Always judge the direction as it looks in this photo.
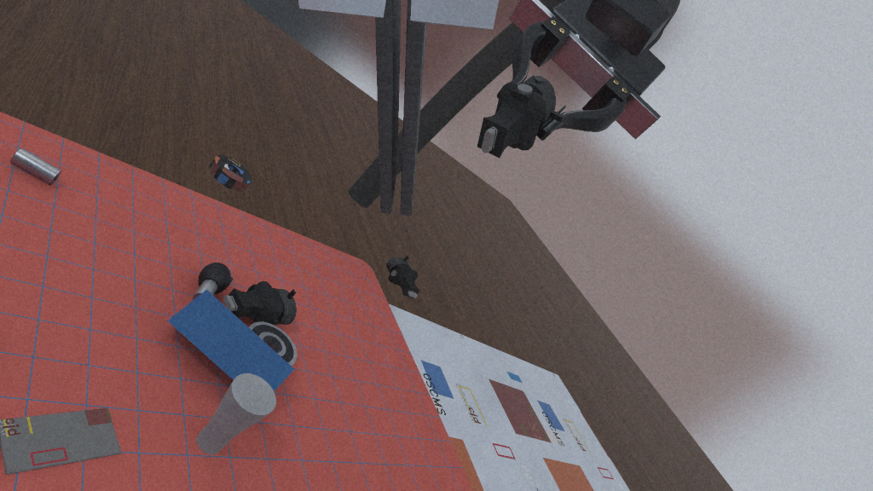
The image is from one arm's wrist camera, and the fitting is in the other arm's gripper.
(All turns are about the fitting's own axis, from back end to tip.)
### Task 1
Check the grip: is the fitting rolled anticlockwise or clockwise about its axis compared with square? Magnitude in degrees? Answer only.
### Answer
21° anticlockwise
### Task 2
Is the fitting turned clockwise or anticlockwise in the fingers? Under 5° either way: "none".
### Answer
anticlockwise
